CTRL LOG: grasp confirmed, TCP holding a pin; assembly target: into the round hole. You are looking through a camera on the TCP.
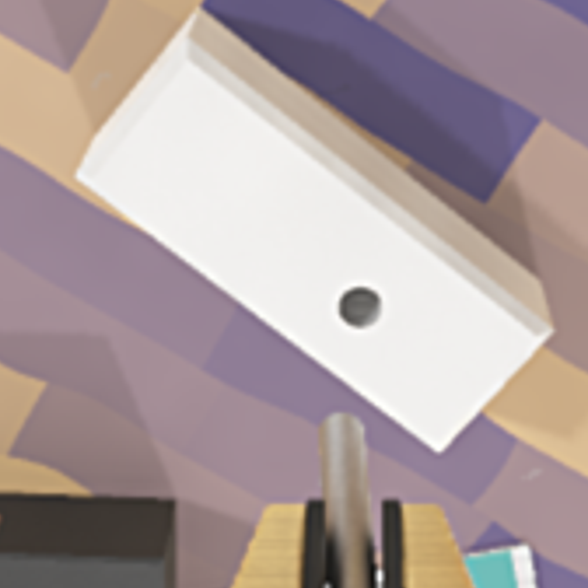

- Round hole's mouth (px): (360, 307)
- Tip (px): (341, 432)
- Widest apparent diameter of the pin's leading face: 45 px
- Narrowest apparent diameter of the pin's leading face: 39 px
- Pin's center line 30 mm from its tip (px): (352, 577)
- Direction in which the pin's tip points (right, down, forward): [-0.05, -0.45, 0.89]
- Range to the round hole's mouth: 22.8 cm
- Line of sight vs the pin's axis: 30°
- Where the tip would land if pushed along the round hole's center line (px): (342, 346)
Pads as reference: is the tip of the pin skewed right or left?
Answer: Left
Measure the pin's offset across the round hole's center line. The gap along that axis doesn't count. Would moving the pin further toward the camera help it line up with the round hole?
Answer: Yes
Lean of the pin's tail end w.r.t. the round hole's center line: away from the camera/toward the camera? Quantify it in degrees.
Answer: Away, 5°
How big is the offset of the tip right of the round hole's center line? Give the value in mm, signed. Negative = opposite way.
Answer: -2.4
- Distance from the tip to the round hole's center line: 6.0 mm
